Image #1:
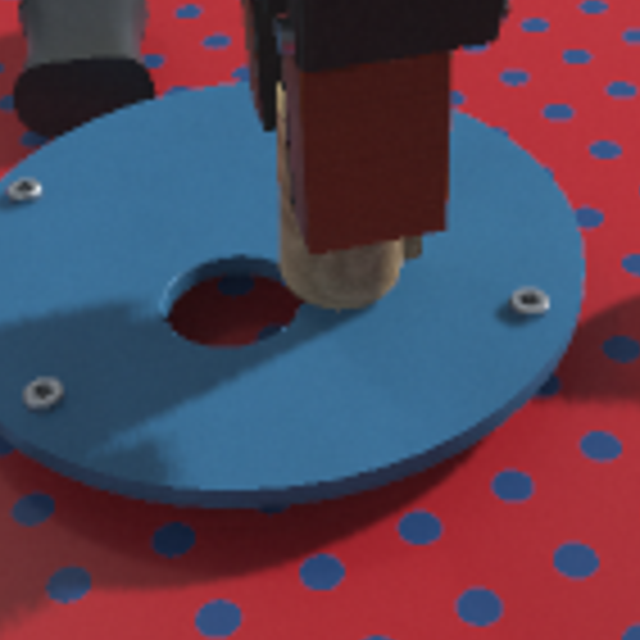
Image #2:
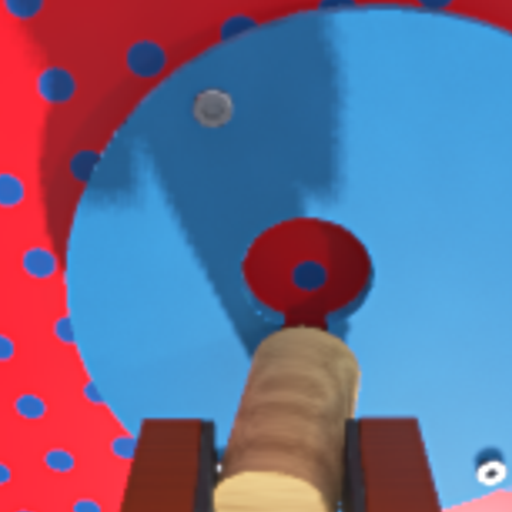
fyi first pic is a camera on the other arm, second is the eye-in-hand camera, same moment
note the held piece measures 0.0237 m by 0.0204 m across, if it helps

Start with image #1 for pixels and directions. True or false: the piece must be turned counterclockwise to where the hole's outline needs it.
False
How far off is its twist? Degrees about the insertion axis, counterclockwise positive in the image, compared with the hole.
+4
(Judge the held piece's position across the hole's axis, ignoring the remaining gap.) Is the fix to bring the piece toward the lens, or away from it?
Toward the lens, 2.9 mm.
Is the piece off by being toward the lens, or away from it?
Away from the lens, 2.9 mm.
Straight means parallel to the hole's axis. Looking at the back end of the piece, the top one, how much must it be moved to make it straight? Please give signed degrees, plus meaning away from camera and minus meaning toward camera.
+9°
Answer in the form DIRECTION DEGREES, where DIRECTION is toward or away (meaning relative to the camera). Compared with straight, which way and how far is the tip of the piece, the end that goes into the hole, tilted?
away 9
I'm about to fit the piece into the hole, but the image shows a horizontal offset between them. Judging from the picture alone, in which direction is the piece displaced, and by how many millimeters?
Right, 18.7 mm.
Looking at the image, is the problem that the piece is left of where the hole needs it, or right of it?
It's right of it.
